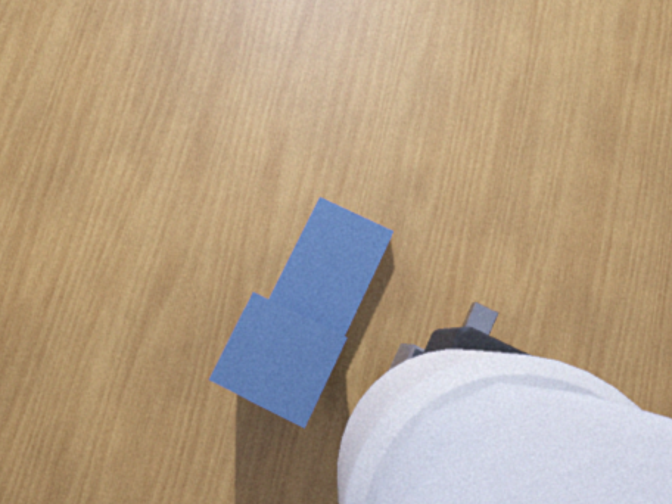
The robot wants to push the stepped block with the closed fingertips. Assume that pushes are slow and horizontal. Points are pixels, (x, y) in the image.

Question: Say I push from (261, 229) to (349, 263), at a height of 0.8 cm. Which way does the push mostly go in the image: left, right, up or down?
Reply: right

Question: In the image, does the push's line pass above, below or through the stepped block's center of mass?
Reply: Above it

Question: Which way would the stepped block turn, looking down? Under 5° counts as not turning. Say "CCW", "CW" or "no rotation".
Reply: CW
